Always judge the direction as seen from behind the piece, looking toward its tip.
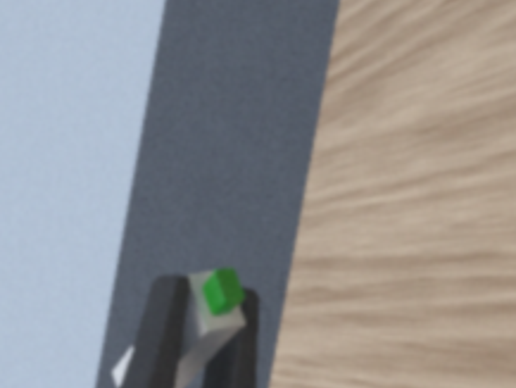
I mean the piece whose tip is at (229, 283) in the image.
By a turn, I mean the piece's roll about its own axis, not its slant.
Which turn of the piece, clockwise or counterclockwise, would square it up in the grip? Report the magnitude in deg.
counterclockwise, 21 deg
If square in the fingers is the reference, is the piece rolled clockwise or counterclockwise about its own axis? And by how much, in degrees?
clockwise, 21 deg
